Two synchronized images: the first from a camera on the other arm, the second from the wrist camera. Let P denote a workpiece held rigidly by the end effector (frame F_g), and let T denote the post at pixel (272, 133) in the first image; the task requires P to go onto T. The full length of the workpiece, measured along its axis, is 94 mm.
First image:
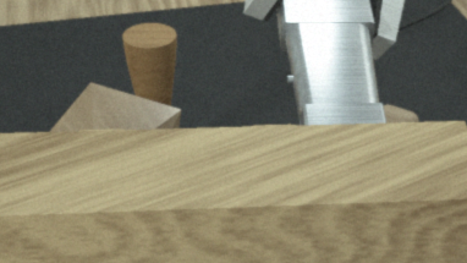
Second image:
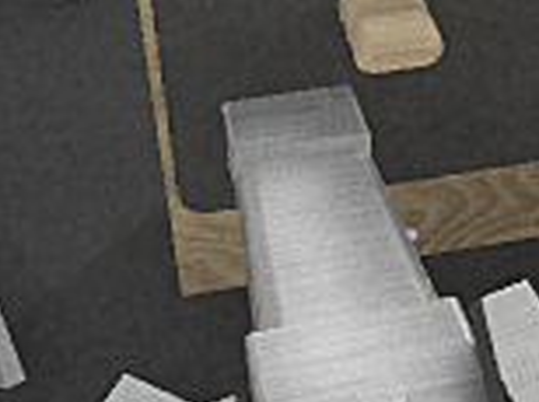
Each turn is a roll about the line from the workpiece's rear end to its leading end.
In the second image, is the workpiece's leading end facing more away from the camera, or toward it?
Away

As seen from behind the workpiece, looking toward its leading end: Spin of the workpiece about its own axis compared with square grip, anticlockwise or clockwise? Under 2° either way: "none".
Clockwise
